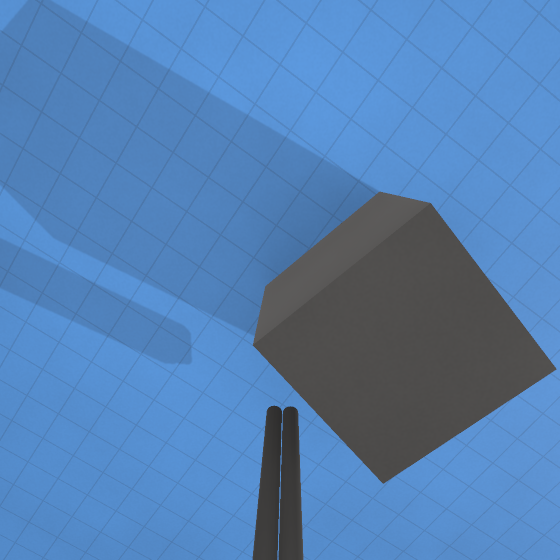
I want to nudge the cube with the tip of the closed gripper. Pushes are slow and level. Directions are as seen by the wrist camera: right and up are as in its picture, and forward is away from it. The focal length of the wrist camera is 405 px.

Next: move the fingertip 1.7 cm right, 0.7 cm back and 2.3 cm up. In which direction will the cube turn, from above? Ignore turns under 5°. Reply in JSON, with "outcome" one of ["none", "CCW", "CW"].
{"outcome": "none"}
